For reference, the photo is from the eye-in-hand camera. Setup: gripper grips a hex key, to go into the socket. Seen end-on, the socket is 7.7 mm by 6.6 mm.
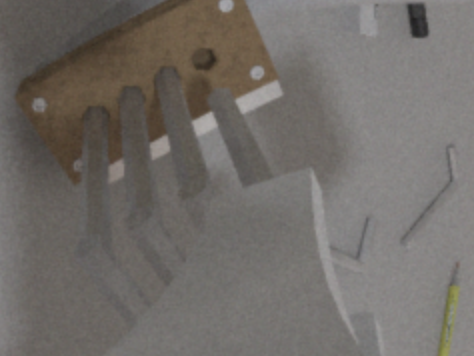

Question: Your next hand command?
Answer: It's lined up and straight, so push it straight in.
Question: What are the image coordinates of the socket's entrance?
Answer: x=204, y=60
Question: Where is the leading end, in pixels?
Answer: x=220, y=98
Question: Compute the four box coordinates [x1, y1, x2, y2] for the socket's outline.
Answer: [191, 49, 216, 71]
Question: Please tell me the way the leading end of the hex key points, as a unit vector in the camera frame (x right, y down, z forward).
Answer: [-0.31, -0.64, 0.71]
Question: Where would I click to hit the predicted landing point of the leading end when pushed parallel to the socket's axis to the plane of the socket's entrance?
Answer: x=203, y=61
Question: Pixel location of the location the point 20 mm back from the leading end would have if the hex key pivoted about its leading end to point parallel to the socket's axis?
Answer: x=234, y=130
